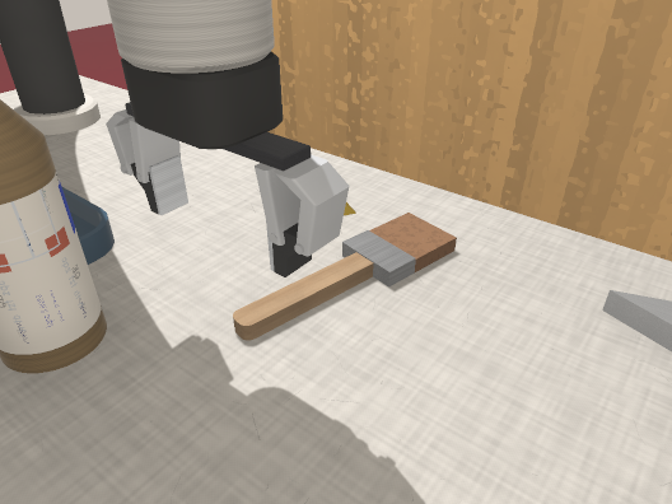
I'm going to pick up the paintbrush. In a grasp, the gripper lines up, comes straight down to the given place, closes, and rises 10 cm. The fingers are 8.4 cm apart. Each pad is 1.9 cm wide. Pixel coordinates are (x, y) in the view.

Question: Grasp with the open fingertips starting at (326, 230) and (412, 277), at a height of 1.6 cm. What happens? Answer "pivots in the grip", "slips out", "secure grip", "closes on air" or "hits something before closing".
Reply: closes on air
